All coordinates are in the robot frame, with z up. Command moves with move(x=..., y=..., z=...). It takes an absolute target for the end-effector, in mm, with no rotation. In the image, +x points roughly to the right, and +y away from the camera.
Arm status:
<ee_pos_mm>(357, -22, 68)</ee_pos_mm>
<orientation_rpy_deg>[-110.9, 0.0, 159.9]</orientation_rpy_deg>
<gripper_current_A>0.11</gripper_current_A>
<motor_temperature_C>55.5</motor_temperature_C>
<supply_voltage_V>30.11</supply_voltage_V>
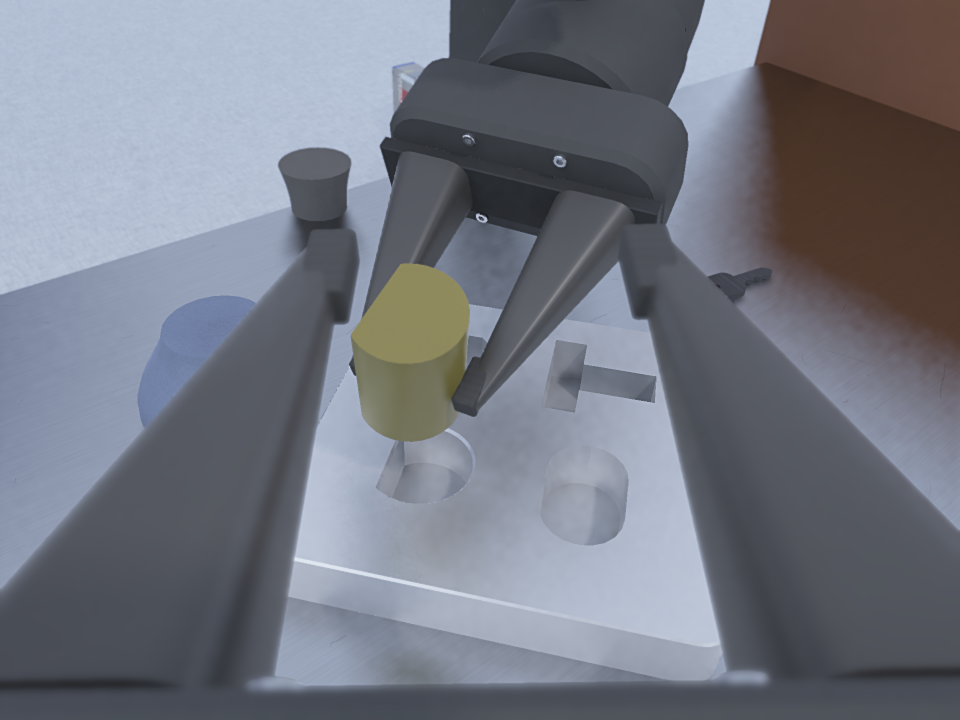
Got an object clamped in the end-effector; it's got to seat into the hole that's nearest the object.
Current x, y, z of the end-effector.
(357, -22, 68)
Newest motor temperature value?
55.5 C
